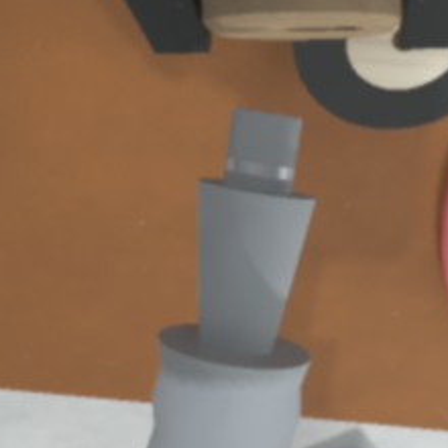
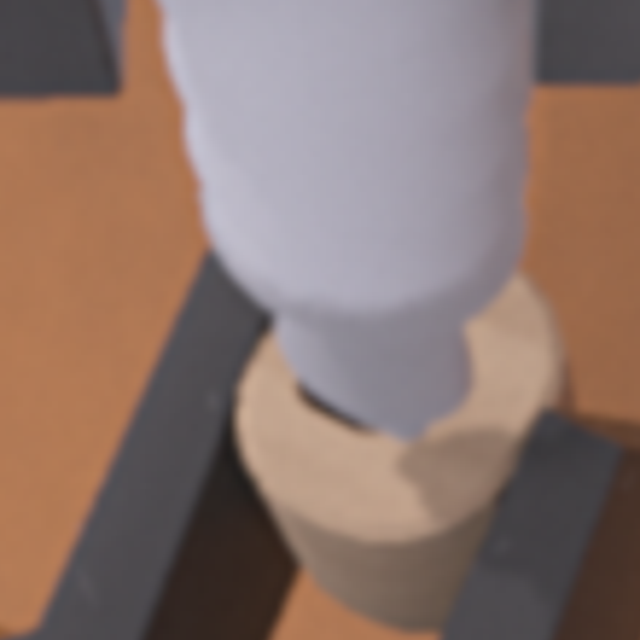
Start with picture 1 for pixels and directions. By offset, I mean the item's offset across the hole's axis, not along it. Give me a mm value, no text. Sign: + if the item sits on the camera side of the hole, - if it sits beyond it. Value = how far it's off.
2.0
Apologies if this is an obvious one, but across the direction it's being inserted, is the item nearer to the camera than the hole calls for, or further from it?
nearer
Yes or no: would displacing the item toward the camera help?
No
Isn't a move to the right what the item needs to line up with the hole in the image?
Yes
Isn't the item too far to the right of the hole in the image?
No
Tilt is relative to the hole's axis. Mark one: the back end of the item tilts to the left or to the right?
left
